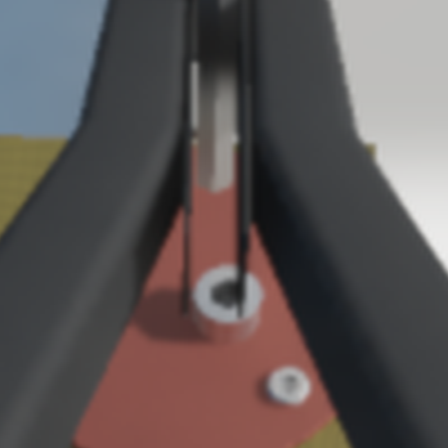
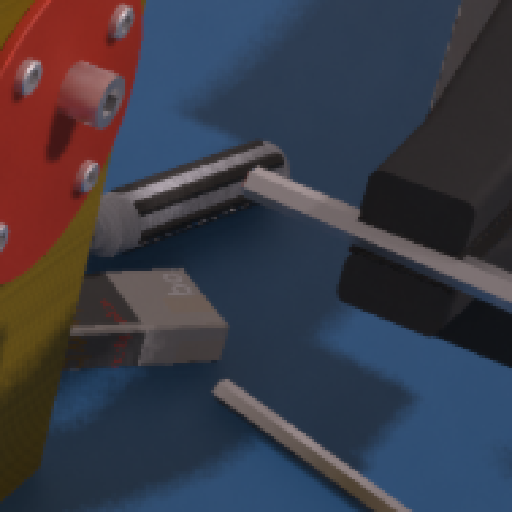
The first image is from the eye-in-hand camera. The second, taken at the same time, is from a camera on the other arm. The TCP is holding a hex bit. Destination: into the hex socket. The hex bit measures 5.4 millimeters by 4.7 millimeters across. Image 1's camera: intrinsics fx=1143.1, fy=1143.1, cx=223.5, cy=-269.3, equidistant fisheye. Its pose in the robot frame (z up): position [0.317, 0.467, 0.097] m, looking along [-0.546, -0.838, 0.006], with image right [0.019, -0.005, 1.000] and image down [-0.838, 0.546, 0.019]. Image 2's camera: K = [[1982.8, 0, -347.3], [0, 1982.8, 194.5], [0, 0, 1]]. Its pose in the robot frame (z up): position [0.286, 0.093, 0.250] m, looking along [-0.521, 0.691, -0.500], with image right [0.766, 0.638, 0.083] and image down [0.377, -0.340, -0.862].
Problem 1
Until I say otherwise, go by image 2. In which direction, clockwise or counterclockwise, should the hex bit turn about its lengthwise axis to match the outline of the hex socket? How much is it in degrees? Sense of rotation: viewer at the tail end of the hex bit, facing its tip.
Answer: Can't tell exactly from this view: somewhere between 15° clockwise and 17° counterclockwise. A closer look or another angle would help.

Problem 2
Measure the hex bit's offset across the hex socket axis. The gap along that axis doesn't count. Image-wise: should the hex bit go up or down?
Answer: Up

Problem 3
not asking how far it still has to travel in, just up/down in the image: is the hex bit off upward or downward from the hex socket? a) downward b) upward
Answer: a
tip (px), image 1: (213,178)
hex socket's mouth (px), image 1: (228,293)
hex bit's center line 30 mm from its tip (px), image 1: (218,19)
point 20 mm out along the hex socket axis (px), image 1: (231,224)
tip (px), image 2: (248,180)
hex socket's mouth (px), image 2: (110,102)
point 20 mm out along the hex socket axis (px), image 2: (217,145)
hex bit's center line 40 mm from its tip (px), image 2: (485,282)
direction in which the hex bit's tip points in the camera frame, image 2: [-0.73, -0.39, 0.56]
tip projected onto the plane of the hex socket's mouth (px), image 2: (100,120)
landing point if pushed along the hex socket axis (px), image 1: (211,279)

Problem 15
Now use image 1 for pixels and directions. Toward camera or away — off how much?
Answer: 2.5 mm away from the camera.

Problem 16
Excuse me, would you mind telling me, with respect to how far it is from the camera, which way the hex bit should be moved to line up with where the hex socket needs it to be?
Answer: Nearer the camera
